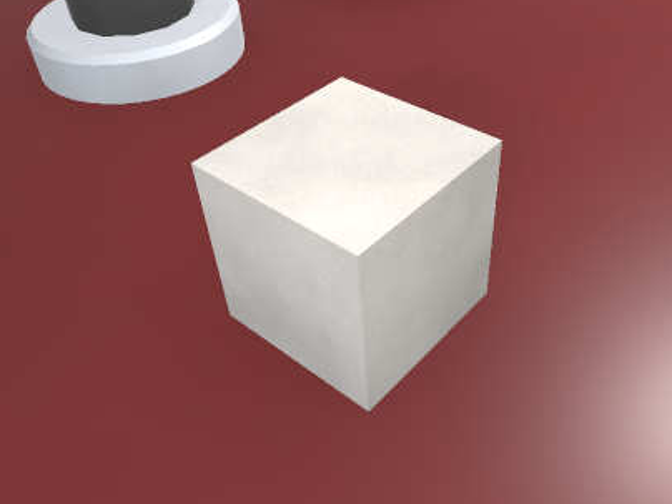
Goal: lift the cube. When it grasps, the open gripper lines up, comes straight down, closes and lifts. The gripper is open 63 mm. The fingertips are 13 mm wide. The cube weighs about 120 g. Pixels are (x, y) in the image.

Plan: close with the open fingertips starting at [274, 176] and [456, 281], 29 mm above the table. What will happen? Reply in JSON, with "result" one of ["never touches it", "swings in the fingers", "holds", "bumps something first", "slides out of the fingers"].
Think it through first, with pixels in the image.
Way in: clear.
The fingers overlap it by 22 mm from their tips.
Width at the pads: 50 mm
Once gripped, the pads press on it head-on.
Weight: about 120 g
Center of mass: [354, 235], 1 mm horizontally from the middle of where it's gripped
The pads can hold that.
Answer: {"result": "holds"}
